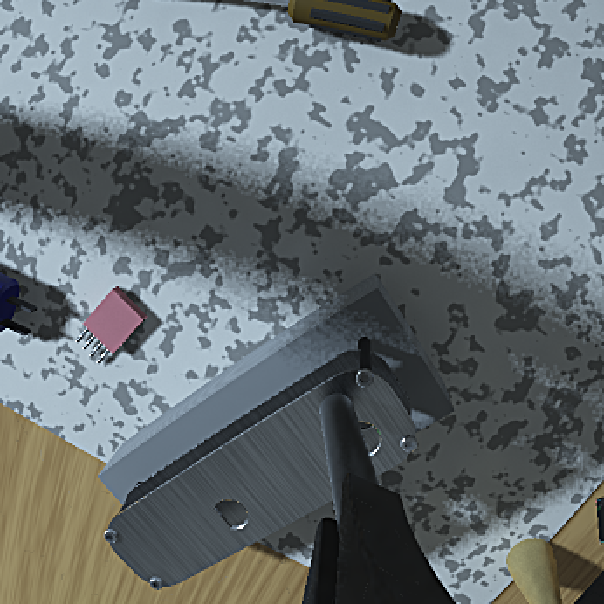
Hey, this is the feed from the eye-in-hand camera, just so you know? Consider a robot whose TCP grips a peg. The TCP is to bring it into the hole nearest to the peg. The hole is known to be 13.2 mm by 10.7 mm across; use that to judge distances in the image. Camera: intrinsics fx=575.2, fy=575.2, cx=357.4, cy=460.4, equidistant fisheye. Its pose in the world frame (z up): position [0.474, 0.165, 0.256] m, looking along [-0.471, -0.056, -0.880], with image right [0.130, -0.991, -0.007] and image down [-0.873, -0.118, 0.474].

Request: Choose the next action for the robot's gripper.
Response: Swing the peg's rear end 7° left and 5° to the far side, pivoting on its tip. Turn it 31° clockwise, as seen from its rear end. Move the peg 8.8 mm right and 12.9 mm to the far side. Then guide it straight in.

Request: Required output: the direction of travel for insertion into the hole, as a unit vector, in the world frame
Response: [0.00, 0.00, -1.00]

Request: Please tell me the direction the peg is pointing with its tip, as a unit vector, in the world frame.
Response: [-0.09, 0.11, -0.99]

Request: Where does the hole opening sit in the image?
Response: [361, 439]

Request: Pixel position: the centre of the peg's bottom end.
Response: [336, 409]

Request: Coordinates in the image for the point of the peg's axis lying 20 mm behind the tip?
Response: [341, 431]

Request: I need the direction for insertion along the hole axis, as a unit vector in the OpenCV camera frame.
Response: [0.01, -0.47, 0.88]

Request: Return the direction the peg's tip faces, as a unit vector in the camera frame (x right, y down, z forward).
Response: [-0.11, -0.40, 0.91]

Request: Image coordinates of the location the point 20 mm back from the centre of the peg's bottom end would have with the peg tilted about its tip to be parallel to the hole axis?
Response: [334, 436]

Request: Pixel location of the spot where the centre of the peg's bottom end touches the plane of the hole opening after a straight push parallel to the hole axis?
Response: [337, 404]
